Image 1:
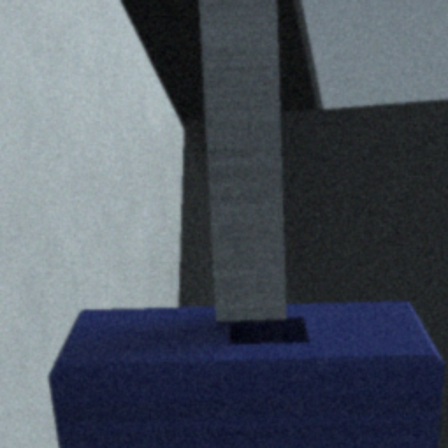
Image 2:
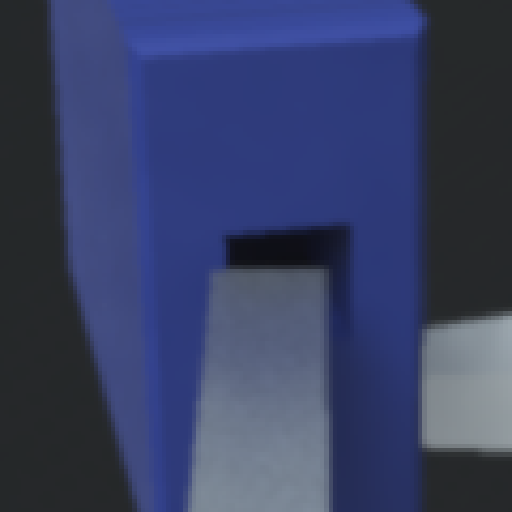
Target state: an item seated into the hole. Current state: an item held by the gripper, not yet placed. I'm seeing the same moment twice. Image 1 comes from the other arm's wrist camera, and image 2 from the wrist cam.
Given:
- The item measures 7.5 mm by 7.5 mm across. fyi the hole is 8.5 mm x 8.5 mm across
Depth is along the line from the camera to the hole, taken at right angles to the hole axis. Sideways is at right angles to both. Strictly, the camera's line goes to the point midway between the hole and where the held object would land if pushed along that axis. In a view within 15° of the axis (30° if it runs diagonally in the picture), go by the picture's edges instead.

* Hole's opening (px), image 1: (267, 330)
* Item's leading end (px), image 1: (251, 318)
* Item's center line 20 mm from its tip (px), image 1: (243, 124)
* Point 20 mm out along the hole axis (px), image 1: (263, 136)
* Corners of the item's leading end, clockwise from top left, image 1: (218, 315), (284, 313), (286, 321), (216, 323)
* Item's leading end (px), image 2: (269, 318)
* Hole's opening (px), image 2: (289, 287)
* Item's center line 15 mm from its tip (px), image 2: (265, 426)
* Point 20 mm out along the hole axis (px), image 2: (357, 425)
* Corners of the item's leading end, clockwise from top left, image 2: (212, 268), (325, 267), (325, 367), (215, 368)
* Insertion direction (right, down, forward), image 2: [-0.24, -0.44, 0.86]
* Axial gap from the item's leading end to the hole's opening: 1 mm
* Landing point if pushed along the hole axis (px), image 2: (267, 313)
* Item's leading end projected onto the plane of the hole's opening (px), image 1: (251, 325)

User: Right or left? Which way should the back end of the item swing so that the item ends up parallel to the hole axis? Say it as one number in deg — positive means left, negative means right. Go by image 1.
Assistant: -1

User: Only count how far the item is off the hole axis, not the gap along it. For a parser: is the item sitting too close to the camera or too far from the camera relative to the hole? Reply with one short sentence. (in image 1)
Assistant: It is too far from the camera.

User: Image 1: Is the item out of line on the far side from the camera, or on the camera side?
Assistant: On the far side from the camera, 2 mm.

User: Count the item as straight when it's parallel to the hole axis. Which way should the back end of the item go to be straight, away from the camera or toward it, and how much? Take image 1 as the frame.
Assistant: Toward the camera, 12 degrees.
